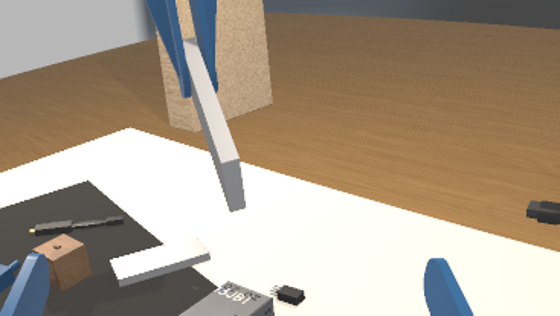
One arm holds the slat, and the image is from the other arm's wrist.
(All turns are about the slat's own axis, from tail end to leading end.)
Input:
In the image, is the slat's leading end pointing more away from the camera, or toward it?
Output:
Toward
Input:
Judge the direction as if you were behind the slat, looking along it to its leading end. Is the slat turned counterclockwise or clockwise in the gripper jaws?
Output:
Clockwise
